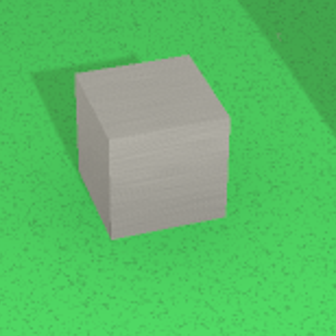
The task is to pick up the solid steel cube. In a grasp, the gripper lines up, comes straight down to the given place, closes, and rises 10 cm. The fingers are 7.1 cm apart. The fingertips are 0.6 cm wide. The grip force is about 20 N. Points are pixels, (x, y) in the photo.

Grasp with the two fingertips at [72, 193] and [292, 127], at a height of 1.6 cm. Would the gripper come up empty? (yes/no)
no
